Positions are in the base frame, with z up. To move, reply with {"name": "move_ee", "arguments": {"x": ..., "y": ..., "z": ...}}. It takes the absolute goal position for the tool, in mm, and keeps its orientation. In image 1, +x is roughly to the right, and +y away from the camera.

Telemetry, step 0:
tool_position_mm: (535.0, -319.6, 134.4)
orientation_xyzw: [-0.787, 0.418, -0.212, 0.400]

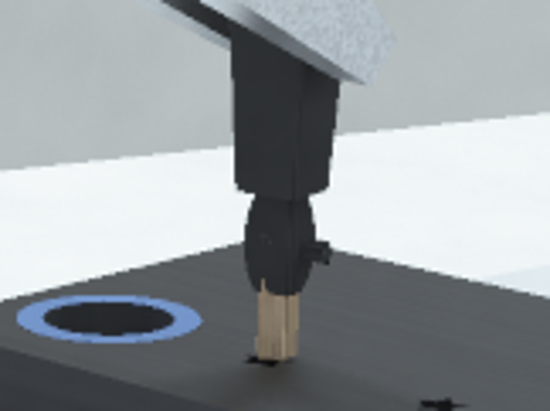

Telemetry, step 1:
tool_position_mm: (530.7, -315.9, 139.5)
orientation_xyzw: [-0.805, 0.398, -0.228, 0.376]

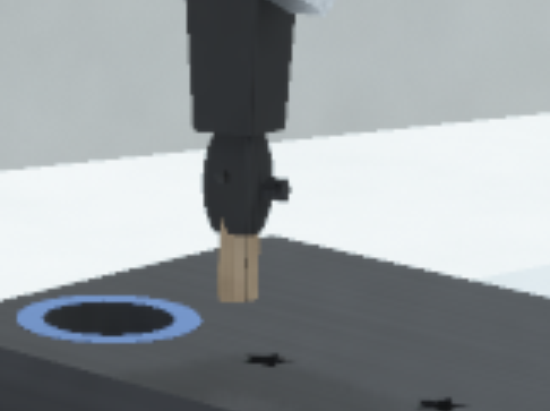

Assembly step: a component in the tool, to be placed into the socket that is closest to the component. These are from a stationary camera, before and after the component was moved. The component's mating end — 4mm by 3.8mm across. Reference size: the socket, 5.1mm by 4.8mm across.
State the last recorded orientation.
[-0.805, 0.398, -0.228, 0.376]

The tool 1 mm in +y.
{"name": "move_ee", "arguments": {"x": 530.7, "y": -314.9, "z": 139.5}}
